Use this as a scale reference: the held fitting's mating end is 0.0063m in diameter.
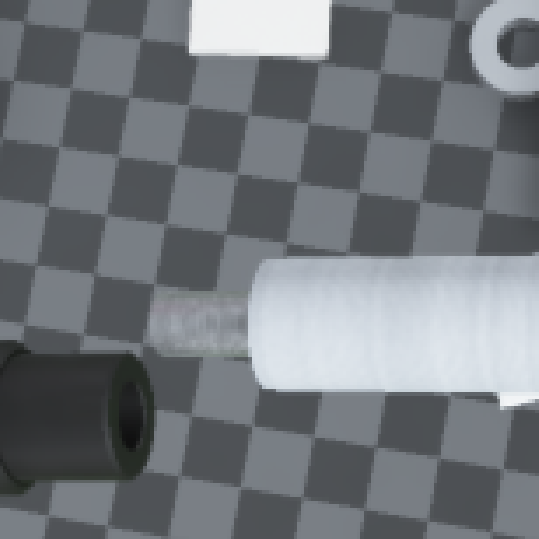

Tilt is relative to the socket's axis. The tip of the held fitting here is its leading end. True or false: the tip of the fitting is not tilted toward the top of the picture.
False

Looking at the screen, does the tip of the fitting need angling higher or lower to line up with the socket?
Lower

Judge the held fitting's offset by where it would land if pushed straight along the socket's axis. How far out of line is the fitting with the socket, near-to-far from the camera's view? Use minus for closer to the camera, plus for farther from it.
-4 mm

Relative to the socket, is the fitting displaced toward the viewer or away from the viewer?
Toward the viewer

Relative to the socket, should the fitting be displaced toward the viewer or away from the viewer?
Away from the viewer

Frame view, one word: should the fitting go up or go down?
down

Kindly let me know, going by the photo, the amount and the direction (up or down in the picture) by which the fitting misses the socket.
Up, 9 mm

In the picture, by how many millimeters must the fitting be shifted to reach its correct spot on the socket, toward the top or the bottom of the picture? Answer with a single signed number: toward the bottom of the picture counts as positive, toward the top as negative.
+9 mm
